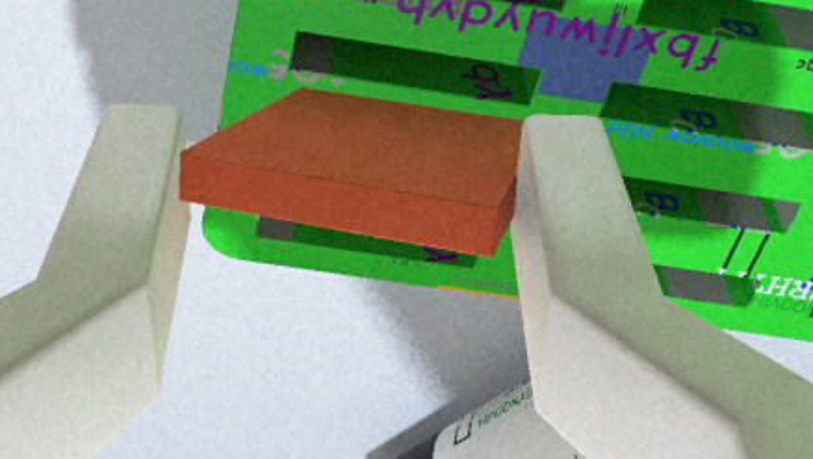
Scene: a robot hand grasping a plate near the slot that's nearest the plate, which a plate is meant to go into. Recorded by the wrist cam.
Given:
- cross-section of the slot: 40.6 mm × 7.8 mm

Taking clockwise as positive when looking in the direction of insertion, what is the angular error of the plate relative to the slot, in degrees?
-10°

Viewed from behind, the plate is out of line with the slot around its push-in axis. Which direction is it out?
Counterclockwise

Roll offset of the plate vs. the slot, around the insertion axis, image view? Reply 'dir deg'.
ccw 10

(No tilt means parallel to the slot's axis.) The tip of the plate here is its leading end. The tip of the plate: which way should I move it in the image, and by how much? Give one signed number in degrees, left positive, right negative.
13°

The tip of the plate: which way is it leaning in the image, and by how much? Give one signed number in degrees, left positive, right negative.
-13°

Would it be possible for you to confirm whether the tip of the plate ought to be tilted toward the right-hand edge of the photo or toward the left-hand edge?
It ought to be tilted toward the left-hand edge.

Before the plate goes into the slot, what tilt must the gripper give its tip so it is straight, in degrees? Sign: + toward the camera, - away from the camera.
+30°

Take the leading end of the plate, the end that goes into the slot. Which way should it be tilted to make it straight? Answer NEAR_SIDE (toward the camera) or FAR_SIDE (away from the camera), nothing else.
NEAR_SIDE
